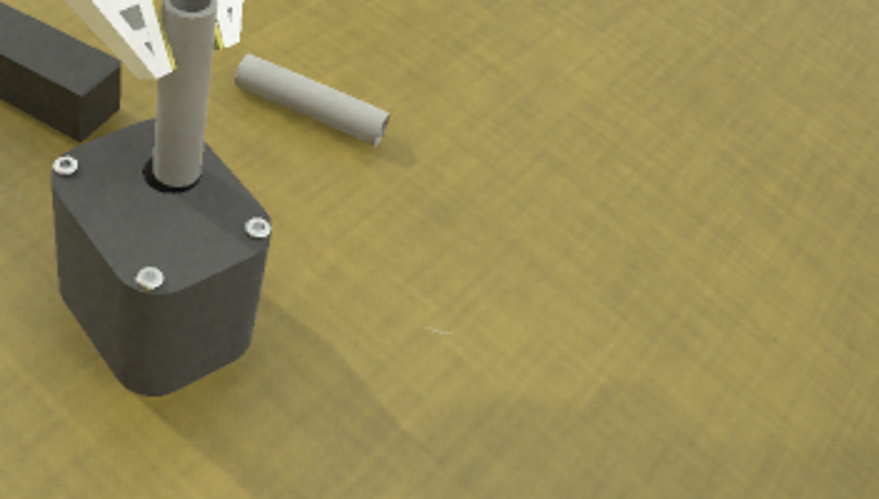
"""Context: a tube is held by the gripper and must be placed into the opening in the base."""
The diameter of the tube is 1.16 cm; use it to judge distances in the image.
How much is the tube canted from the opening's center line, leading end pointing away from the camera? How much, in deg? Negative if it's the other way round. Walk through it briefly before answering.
If it were straight, the tube would be seen about 44° from end-on
It's seen about 44° from end-on
Its top leans 44 - 44 = 0°
Answer: 0
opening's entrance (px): (171, 172)
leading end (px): (177, 169)
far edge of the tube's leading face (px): (178, 152)
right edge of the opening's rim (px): (200, 174)
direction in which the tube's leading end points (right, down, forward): [-0.09, 0.59, 0.80]
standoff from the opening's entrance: 1.2 mm
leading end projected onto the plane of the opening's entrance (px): (176, 172)
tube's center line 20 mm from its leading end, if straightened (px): (181, 108)
